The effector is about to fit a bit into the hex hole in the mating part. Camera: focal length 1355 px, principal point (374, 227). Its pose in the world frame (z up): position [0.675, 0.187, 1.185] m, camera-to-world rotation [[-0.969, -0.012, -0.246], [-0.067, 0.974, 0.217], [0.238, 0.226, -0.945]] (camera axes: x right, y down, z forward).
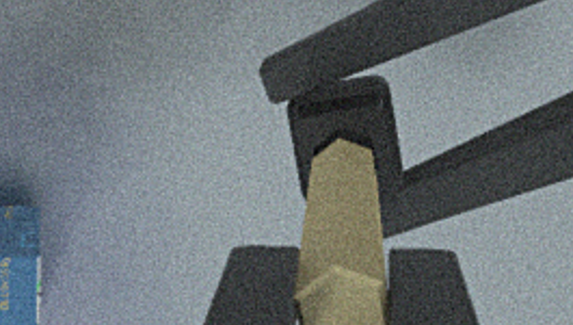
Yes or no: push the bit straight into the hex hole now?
Yes. It's lined up and straight, so push it straight in.
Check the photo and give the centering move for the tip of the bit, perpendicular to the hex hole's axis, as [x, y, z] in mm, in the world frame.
[-0.1, -0.1, 0.0]
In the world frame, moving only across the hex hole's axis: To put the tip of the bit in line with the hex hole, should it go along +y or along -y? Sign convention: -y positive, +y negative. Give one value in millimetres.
0
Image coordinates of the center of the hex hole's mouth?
(345, 160)
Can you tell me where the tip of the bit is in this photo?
(344, 171)
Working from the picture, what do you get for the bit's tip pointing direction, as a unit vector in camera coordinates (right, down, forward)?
[-0.02, -0.24, 0.97]
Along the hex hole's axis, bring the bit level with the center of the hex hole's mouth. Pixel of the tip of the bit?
(344, 161)
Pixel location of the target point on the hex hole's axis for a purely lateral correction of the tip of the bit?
(345, 170)
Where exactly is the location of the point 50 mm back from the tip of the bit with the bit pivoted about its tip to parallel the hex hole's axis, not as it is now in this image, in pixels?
(342, 264)
